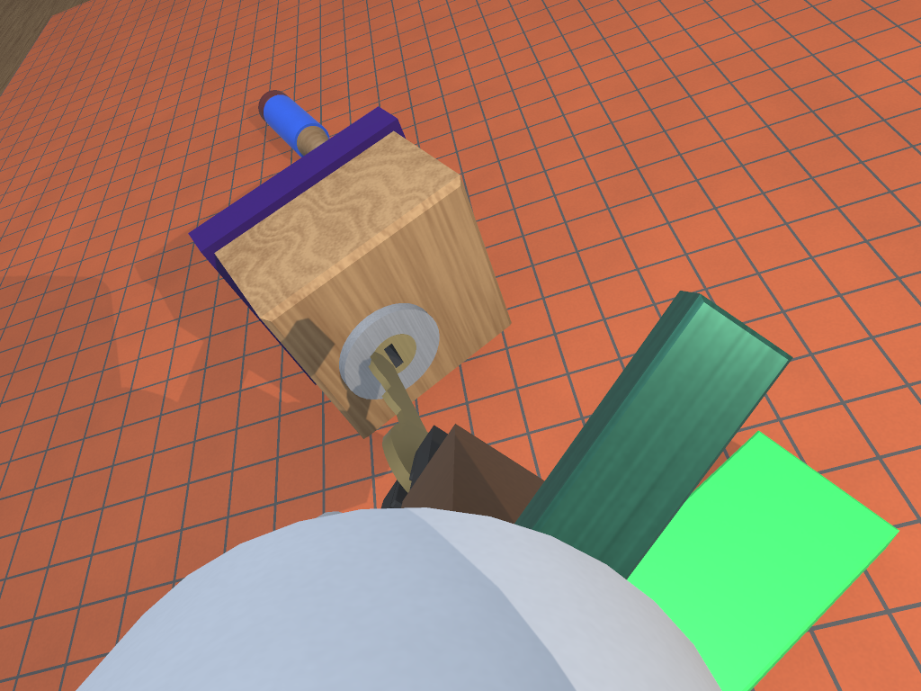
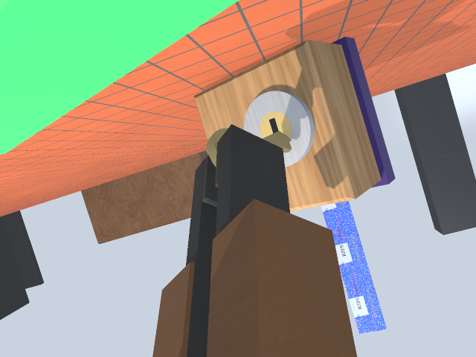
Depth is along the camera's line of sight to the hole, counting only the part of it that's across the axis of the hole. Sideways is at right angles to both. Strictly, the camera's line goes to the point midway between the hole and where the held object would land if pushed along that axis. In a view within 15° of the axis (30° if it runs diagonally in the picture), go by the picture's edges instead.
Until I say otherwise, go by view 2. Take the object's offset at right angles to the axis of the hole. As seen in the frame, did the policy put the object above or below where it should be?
Below

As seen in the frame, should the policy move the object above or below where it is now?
Above

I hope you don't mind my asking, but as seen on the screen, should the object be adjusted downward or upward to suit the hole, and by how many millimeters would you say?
Upward, 4.8 mm

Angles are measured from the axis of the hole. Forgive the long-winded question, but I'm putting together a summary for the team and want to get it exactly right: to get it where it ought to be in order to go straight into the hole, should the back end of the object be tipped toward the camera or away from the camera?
Away

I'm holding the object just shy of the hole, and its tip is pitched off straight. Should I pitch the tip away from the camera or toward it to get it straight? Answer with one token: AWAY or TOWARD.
TOWARD

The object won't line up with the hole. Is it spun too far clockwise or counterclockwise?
It's spun 25° too far counterclockwise.

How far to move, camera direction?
4.6 mm away from the camera.

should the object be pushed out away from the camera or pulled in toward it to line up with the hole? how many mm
pushed out away from the camera, 4.6 mm

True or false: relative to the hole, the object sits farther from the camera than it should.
False

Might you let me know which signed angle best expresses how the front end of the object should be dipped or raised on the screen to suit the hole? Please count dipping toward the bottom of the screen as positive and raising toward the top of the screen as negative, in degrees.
+4°

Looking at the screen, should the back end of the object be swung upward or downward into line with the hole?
upward
